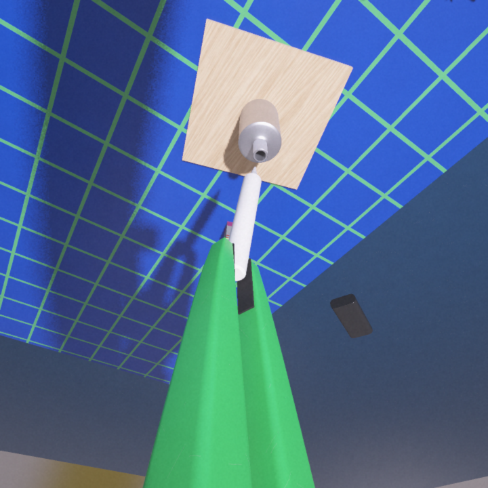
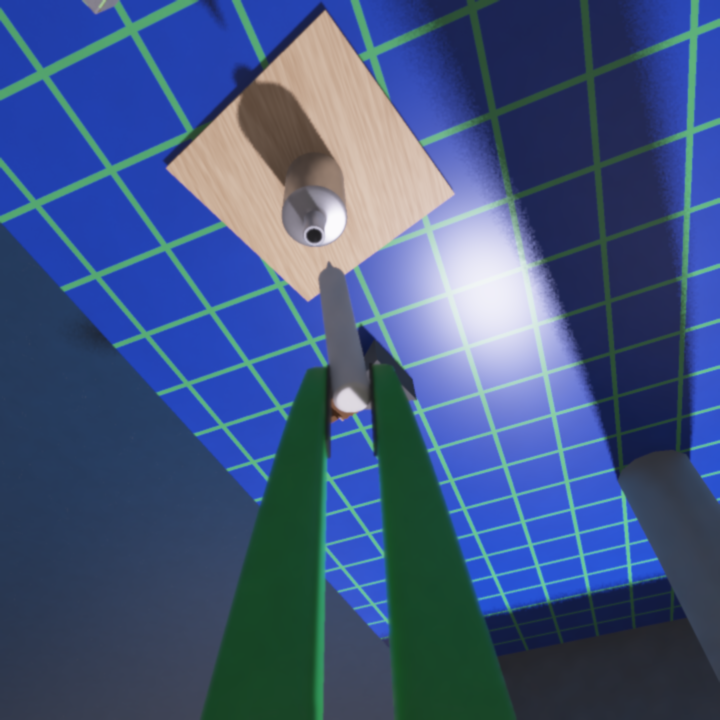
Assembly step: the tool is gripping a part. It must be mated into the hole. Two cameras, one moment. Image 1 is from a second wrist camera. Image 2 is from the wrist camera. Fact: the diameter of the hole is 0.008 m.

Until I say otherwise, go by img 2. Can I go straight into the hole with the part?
No. Swing the part's rear end 3 degrees to the left and 5 degrees further from the camera, pivoting on its leading end. Shift the part 6.6 mm to the left and 0.6 mm further from the camera. Then slide it straight in.
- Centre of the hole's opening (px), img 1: (260, 155)
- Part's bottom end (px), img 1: (255, 167)
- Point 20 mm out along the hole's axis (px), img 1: (260, 170)
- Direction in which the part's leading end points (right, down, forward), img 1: [0.13, -0.68, 0.72]
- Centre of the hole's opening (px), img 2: (314, 235)
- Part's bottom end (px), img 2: (328, 262)
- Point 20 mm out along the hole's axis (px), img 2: (313, 256)
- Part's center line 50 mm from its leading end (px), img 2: (339, 320)
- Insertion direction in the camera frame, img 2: [-0.06, -0.65, 0.76]
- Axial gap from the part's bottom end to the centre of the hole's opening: 25.9 mm
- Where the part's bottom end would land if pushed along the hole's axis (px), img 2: (328, 234)
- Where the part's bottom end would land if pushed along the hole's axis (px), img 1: (254, 149)
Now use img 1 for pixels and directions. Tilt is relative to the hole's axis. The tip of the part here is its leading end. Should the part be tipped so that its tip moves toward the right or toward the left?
Its tip should move toward the left.
